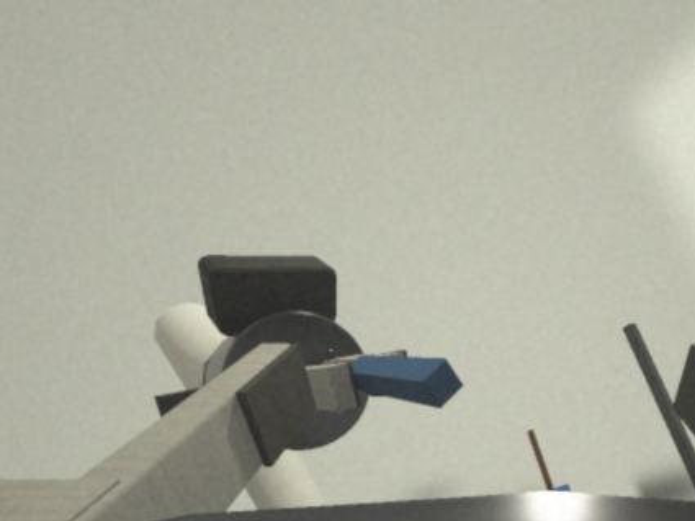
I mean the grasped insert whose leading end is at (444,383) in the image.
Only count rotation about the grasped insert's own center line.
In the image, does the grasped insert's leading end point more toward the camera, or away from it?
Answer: toward
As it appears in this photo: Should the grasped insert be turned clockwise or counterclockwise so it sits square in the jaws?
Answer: clockwise
